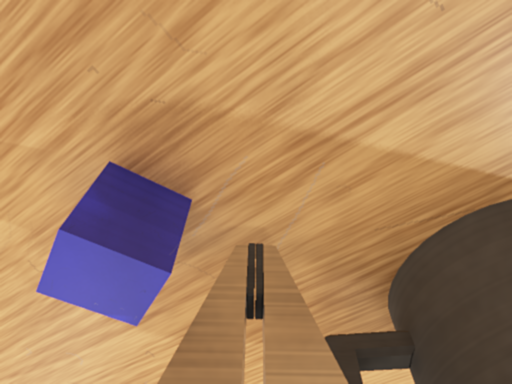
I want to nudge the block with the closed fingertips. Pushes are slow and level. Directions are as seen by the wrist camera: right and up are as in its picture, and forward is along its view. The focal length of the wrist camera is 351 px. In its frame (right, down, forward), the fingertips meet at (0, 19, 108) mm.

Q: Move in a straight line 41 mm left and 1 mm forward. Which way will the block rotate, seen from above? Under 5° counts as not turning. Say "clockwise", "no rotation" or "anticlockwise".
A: clockwise
